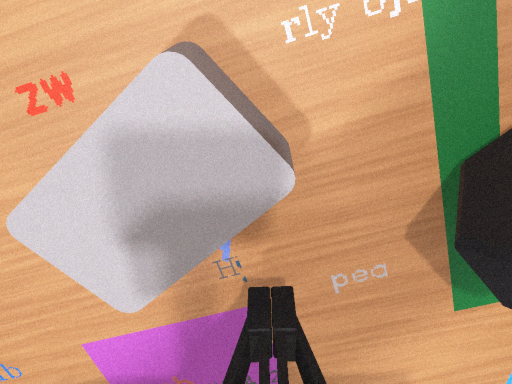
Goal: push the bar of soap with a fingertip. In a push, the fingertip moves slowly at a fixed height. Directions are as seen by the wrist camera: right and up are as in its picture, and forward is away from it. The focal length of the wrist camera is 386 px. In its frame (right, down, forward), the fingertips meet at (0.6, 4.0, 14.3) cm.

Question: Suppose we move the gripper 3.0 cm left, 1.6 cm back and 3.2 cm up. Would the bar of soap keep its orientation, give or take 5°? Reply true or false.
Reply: true

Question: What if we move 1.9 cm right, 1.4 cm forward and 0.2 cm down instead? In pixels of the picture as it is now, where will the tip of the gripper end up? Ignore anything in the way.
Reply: (317, 296)

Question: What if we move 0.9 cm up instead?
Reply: (271, 274)
